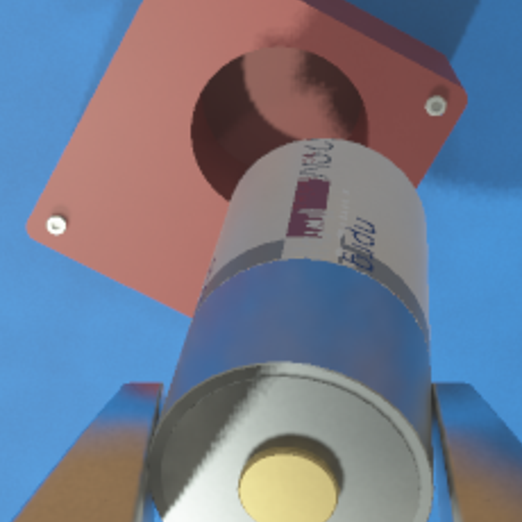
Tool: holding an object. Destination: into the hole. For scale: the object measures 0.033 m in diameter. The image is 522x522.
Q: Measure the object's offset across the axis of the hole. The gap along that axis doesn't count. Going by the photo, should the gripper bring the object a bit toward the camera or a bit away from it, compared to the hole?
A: A bit toward the camera, 4.5 mm.

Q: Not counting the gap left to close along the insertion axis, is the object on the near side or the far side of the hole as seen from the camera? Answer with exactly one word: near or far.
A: far

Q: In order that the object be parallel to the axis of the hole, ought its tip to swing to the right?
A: No

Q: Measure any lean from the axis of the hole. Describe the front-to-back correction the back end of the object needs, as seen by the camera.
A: Leaning toward the camera
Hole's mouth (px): (280, 133)
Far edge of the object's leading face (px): (327, 314)
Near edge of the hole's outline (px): (278, 46)
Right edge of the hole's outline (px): (369, 132)
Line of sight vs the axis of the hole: 17 degrees
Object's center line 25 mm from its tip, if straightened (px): (330, 294)
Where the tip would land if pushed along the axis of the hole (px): (321, 154)
